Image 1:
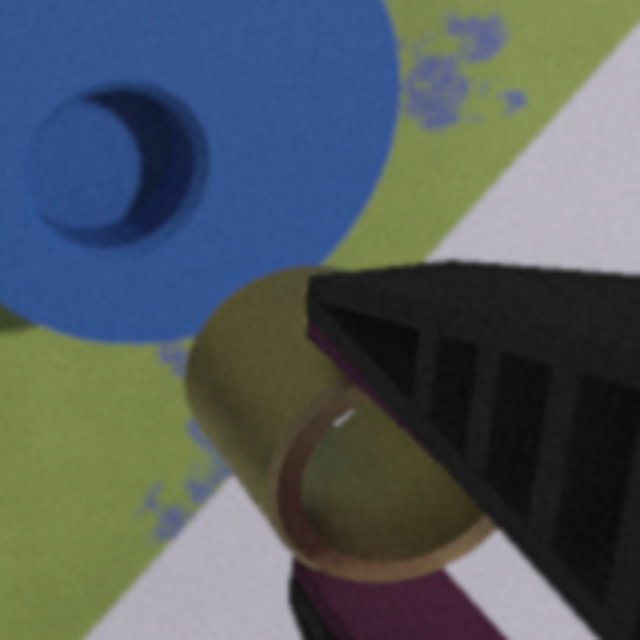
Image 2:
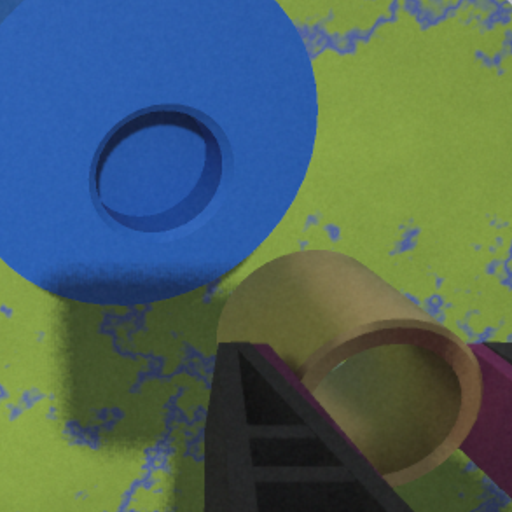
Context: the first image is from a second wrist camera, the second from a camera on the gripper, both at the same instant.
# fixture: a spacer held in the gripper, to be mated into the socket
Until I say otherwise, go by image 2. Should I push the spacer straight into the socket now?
Yes. It's lined up and straight, so push it straight in.
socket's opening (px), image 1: (114, 174)
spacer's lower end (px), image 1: (295, 367)
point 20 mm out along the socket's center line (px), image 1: (149, 209)
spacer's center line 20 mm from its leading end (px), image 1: (382, 457)
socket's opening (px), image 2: (161, 175)
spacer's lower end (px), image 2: (301, 327)
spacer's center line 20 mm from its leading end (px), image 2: (366, 396)
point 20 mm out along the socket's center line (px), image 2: (187, 201)
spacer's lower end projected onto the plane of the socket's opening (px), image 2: (159, 180)
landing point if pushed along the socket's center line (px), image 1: (107, 174)

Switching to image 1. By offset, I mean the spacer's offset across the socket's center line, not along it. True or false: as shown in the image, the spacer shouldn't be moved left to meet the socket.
True

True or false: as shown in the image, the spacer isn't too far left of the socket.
False
